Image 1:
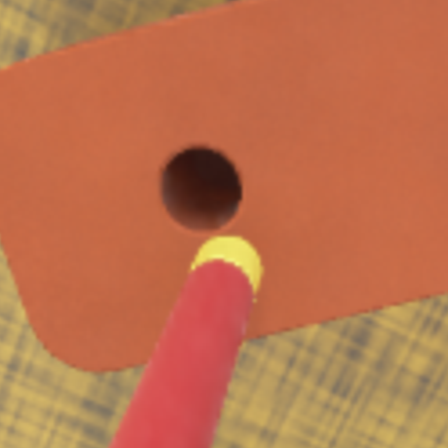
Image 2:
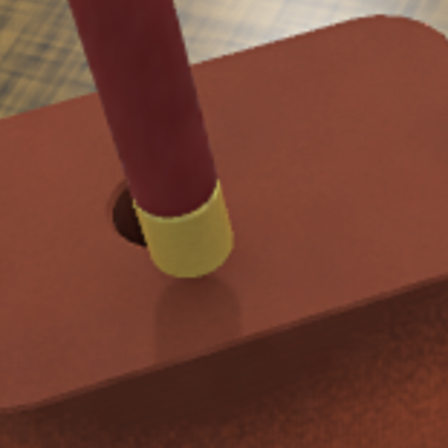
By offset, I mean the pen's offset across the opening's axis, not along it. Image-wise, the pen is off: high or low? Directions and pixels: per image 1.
Low

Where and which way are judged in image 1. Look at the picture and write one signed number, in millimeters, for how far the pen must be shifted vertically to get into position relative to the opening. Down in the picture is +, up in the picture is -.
-11.2 mm

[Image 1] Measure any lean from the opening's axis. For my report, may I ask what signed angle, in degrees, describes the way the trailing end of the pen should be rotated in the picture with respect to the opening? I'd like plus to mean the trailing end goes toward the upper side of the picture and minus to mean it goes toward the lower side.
+4°

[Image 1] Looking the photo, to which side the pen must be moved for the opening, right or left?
Left

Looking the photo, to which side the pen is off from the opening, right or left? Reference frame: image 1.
Right

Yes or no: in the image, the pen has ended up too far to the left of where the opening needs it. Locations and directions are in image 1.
No
